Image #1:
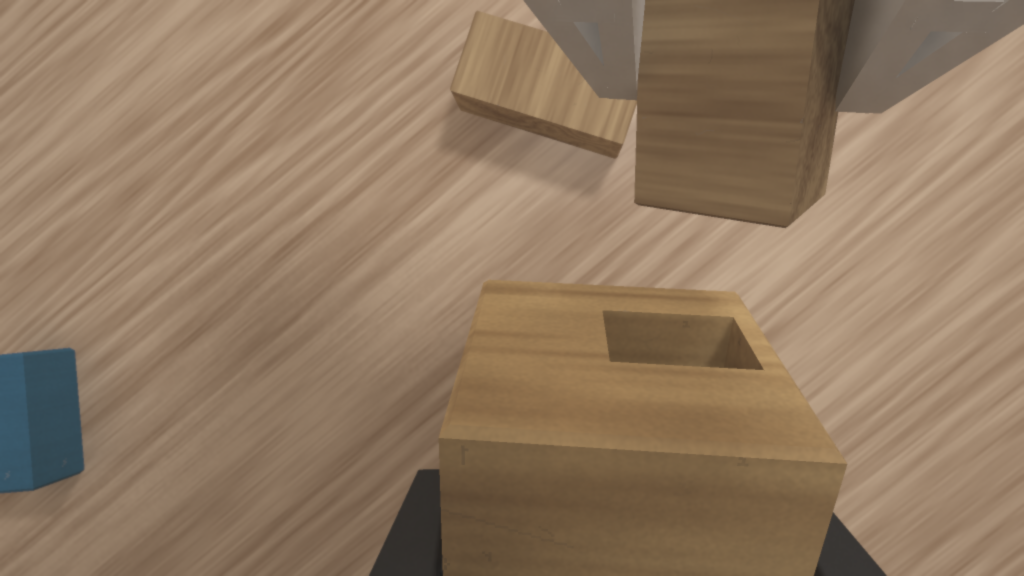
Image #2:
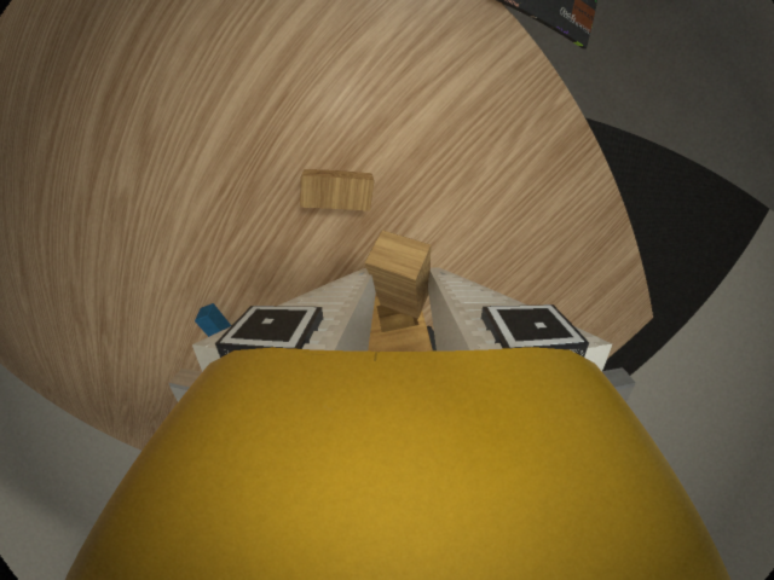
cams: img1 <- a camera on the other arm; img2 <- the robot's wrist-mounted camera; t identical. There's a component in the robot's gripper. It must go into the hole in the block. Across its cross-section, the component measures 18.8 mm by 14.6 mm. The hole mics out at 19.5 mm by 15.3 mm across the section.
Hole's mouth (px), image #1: (676, 337)
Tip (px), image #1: (728, 201)
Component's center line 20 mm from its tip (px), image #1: (744, 30)
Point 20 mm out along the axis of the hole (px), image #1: (696, 197)
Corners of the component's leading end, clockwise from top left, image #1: (638, 205), (685, 181), (820, 197), (785, 228)
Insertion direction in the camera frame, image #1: [-0.02, 0.91, 0.40]
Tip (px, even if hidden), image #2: (405, 298)
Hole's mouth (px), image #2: (397, 315)
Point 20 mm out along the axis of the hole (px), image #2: (396, 300)
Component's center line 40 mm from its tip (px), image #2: (397, 253)
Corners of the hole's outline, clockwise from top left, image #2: (376, 305), (412, 298), (418, 325), (381, 332)
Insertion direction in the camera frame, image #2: [0.03, 0.44, 0.90]
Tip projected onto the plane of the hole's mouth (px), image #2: (405, 313)
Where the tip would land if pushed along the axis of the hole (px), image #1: (705, 338)
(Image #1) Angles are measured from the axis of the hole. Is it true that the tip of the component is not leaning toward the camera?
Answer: Yes
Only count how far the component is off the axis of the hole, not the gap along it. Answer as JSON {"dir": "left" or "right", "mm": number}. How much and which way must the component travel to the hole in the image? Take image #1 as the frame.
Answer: {"dir": "left", "mm": 3.9}
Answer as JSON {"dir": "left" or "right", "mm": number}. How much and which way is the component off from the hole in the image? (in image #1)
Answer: {"dir": "right", "mm": 3.9}
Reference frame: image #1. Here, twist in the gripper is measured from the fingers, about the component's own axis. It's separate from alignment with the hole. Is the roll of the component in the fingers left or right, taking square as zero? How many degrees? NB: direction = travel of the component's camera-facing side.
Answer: Left, 23.0°
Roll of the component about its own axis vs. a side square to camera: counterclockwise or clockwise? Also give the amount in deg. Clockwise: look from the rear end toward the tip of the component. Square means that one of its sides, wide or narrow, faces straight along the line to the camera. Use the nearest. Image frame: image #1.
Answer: Clockwise, 20.0°
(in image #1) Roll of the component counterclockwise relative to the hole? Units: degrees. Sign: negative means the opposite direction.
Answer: -35.1
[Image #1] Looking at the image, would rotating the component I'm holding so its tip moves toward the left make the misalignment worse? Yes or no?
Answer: No
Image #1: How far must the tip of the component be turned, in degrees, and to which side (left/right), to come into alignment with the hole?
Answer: 4.0 degrees, left
